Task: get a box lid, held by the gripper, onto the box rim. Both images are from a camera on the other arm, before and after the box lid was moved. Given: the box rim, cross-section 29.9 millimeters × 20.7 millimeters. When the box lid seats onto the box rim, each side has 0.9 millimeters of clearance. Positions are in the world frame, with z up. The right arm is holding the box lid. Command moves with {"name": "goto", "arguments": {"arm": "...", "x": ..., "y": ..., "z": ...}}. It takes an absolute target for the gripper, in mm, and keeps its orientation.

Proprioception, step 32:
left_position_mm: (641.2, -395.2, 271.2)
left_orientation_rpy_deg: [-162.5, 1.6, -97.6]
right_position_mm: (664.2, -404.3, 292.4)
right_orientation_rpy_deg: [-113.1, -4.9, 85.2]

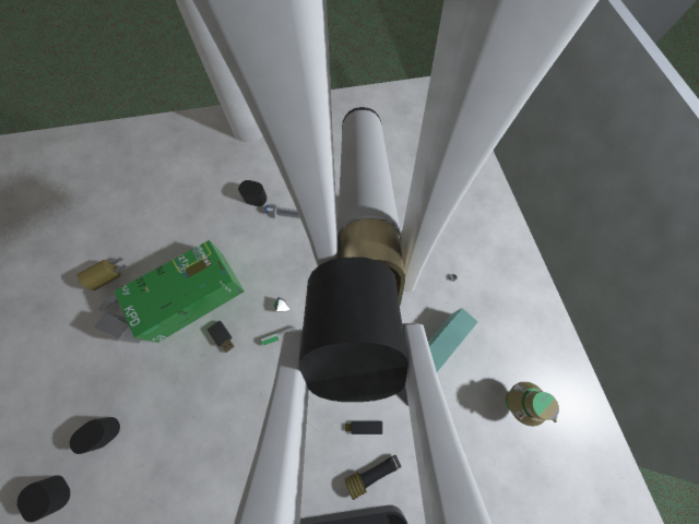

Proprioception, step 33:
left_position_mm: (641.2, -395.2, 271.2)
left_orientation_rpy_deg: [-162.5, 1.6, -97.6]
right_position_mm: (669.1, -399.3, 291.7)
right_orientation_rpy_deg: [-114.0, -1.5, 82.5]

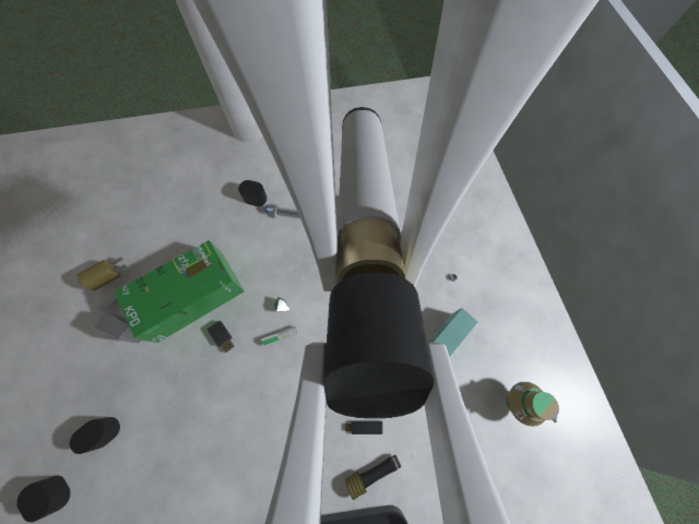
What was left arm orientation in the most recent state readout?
[-162.5, 1.6, -97.6]
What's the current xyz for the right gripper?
(669.1, -399.3, 291.7)
